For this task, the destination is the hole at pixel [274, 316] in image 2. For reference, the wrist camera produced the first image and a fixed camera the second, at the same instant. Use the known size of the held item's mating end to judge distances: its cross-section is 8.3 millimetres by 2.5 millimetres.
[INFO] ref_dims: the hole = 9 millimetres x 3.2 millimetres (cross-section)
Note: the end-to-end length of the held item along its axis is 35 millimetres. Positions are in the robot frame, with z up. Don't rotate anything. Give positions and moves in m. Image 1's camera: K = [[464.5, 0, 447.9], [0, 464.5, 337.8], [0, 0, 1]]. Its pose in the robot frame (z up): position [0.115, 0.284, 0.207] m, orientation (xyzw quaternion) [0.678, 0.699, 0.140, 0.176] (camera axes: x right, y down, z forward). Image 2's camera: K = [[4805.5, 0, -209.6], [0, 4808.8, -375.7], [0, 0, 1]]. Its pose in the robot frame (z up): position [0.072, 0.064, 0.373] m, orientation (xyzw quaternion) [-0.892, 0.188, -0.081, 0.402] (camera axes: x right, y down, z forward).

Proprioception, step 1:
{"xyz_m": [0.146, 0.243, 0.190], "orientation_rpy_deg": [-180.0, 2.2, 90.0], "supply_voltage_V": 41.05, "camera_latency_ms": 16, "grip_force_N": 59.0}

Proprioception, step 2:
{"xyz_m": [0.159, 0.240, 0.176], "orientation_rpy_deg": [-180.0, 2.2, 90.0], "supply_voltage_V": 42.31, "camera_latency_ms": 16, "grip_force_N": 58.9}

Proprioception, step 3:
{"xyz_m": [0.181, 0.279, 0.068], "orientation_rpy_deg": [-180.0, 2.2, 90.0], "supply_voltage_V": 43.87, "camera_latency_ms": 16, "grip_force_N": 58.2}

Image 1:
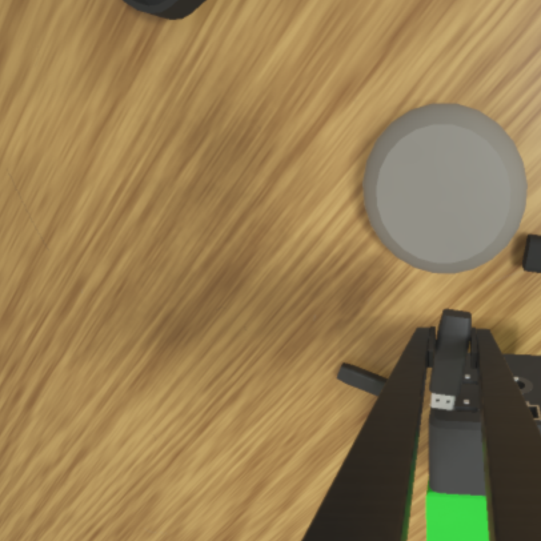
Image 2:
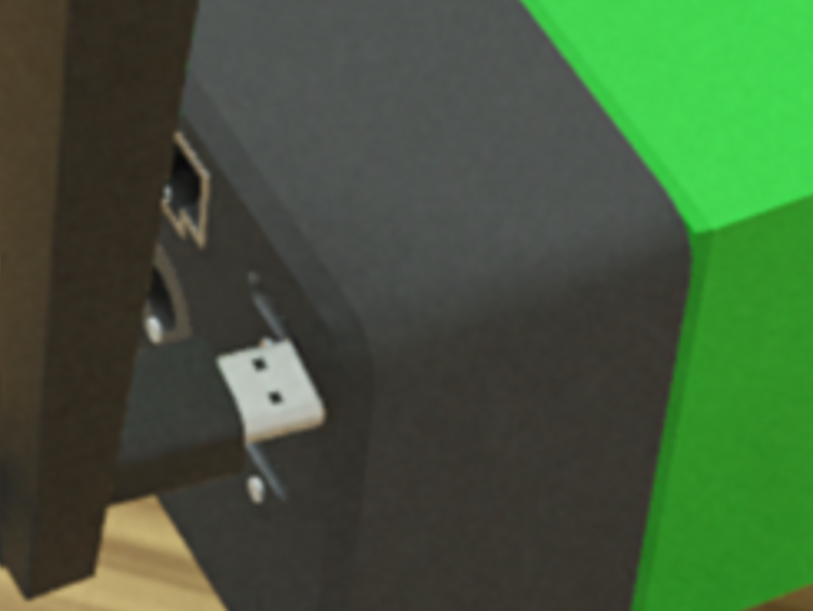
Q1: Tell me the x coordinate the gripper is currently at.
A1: 0.181 m
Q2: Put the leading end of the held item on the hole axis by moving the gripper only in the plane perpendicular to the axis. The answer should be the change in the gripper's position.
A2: [0.000, 0.009, -0.002]
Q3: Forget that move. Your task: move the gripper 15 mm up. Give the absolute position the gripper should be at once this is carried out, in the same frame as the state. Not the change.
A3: [0.181, 0.279, 0.083]
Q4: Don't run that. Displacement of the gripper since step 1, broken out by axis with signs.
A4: [0.035, 0.036, -0.122]
